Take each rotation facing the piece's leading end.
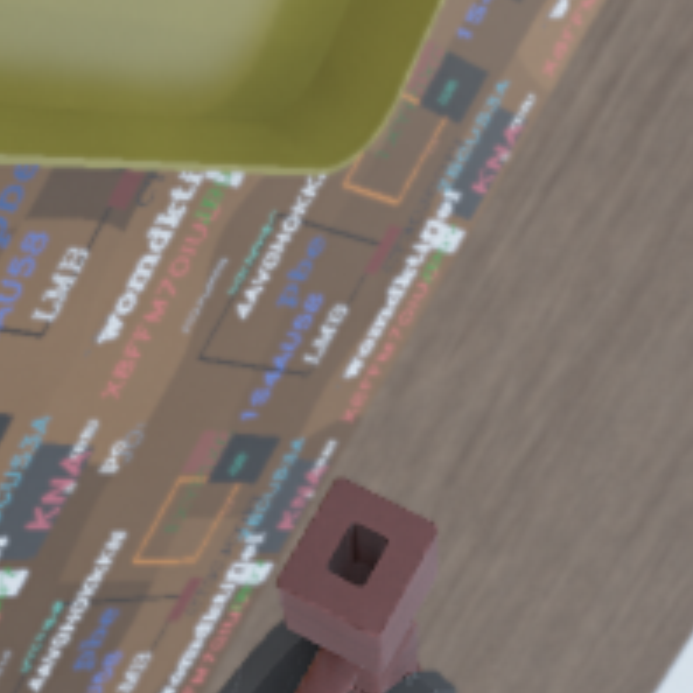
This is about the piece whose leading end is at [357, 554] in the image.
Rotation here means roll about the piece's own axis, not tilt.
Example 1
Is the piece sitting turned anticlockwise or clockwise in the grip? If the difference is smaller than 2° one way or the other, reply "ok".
Anticlockwise
